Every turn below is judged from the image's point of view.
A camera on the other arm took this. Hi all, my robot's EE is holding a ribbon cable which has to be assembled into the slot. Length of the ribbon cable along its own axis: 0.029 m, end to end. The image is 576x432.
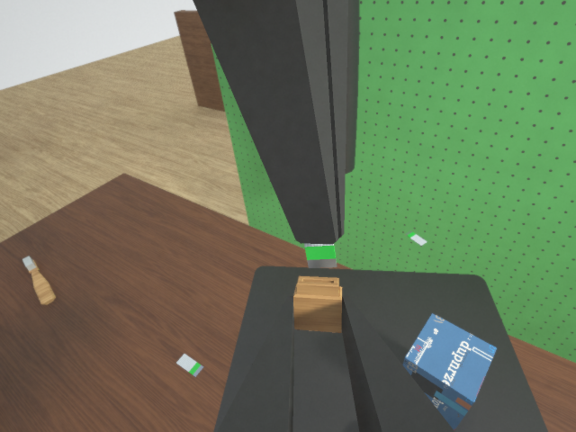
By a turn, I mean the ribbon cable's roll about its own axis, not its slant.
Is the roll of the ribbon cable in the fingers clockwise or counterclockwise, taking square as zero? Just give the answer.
Counterclockwise
